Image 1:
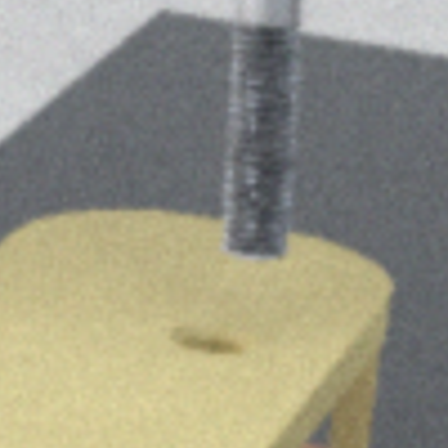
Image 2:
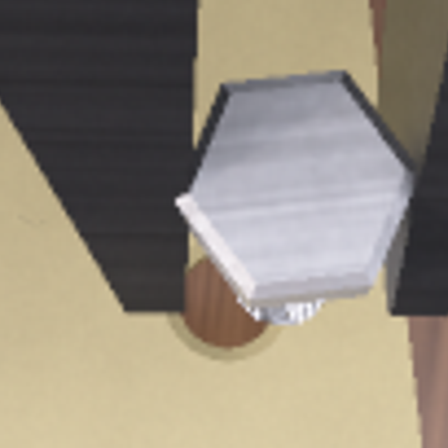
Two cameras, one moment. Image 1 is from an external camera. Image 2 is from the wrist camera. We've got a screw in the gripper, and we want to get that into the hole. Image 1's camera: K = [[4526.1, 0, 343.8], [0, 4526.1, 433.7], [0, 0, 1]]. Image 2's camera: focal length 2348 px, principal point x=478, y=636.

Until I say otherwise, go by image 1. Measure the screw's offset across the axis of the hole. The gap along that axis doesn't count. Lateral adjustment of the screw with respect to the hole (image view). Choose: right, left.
Left
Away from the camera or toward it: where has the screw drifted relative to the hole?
Toward it
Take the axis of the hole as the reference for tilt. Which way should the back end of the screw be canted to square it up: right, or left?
It should be canted right.
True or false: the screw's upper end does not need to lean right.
false
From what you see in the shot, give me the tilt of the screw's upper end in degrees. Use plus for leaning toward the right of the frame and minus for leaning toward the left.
-3°
